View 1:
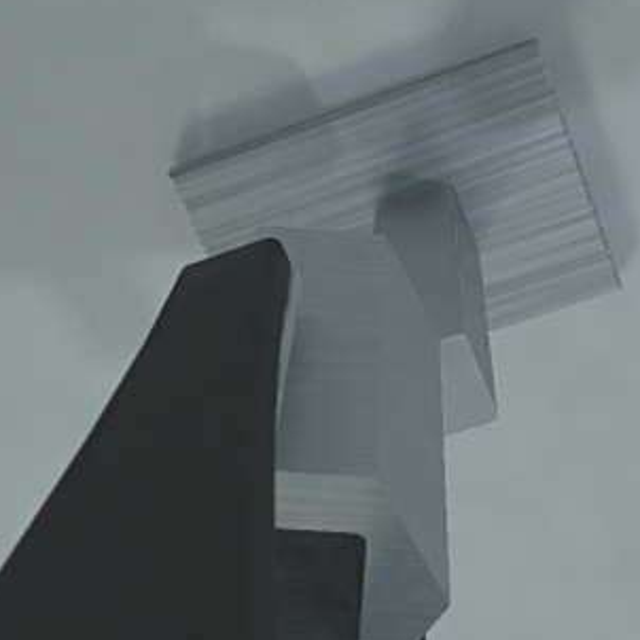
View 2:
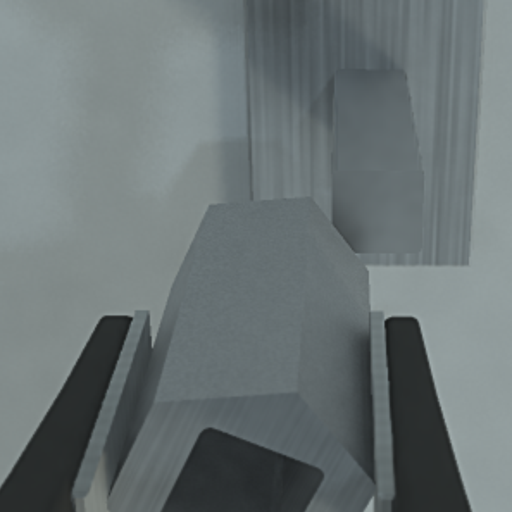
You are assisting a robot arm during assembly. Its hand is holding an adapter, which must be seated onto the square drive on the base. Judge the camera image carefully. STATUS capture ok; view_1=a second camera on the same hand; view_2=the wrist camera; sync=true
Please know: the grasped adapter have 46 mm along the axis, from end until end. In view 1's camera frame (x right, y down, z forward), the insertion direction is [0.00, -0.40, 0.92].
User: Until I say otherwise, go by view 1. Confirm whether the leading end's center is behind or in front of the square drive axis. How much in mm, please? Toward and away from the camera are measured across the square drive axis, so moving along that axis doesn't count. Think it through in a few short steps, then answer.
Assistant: View 1: leading end at (317, 324), square drive at (431, 392)
View 2: leading end at (270, 277), square drive at (377, 212)
Let g be the gap along the axis, d the offset away from view 1's camera, and s the offset to the right in view 1
s ≈ -13.5 mm
In view 1 it looks -7.9 mm out along the axis: 0.52 g + 0.85 d + 0.07 s = -7.9
In view 2 it looks -15.4 mm across the axis (right is positive): 0.89 d + 0.47 s = -15.4
Solving: g = 3.3 mm, d = -10.2 mm
Answer: in front, 10.2 mm
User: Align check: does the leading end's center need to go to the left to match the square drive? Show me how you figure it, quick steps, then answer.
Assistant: Leading end at (317, 324), square drive at (431, 392)
Gap along the axis ≈ 3.5 mm
Pushed straight on, it lands at (319, 310)
Its miss has a component of 115.7 px to the left
Scale that way ≈ 8.56 px/mm
Offset = 115.7 / 8.56 = 13.5 mm
Answer: no
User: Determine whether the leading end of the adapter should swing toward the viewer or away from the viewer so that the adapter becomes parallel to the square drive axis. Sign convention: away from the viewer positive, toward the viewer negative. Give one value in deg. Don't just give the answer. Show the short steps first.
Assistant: If it were straight, the adapter would be seen about 29° from end-on
It's seen about 29° from end-on
Its tail end leans 29 - 29 = 0°
Answer: 0
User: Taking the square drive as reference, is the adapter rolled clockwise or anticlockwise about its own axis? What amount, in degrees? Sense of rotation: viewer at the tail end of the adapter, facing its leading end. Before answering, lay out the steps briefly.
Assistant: Across its leading end, its midline runs from (203, 316) to (431, 332)
Matched to the square drive, that would run from (213, 359) to (424, 288)
So it's rolled about 25° clockwise
Answer: clockwise, 25°
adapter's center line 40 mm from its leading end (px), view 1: (287, 549)
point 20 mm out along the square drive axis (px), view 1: (434, 492)
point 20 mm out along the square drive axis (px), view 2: (382, 282)
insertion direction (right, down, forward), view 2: [0.00, -0.40, 0.92]
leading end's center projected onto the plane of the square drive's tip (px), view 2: (271, 265)
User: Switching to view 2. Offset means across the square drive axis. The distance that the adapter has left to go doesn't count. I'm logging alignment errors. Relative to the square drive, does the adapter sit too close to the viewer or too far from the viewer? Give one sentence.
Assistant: It sits too far from the viewer.
